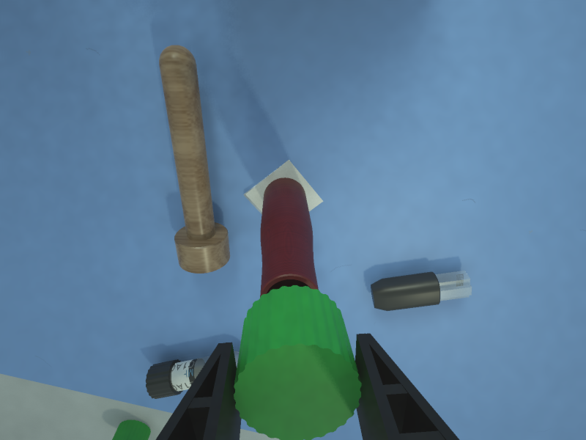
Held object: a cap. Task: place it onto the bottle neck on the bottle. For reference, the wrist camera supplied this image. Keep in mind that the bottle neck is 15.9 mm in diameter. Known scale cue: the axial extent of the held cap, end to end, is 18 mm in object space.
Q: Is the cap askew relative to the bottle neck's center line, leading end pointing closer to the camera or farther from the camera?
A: Farther

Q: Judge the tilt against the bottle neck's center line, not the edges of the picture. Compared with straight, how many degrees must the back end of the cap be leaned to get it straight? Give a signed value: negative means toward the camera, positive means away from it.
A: +5°

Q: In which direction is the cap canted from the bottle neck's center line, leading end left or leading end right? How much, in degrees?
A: 0 degrees

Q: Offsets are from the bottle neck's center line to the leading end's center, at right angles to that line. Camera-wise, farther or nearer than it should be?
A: Nearer

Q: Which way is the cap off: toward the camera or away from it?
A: Toward the camera, 1.9 mm.

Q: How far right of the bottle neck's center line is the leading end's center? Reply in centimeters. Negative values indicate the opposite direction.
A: 0.06

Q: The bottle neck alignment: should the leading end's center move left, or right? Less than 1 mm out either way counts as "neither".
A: neither
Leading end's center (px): (293, 328)
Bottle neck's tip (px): (289, 299)
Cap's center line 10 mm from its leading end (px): (295, 361)
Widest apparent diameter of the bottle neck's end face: 60 px
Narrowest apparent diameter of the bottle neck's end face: 48 px
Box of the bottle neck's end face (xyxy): [260, 274, 319, 322]
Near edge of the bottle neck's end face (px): (288, 274)
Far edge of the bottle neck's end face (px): (291, 322)
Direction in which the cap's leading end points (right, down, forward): [-0.04, -0.35, 0.93]
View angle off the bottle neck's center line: 39 degrees
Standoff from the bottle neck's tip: 1.29 cm
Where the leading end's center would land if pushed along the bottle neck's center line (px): (291, 293)
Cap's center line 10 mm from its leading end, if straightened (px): (295, 364)
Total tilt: 5 degrees
